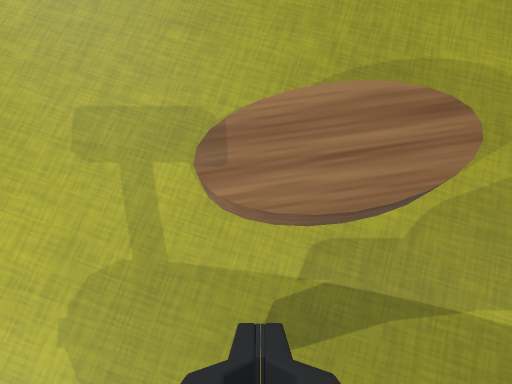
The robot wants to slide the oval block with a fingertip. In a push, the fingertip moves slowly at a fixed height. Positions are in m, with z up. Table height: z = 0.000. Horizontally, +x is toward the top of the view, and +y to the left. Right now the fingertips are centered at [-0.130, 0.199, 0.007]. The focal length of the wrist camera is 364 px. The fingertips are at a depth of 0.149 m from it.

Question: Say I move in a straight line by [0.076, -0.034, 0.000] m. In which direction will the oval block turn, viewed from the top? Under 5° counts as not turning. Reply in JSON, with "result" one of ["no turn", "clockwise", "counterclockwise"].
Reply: {"result": "no turn"}
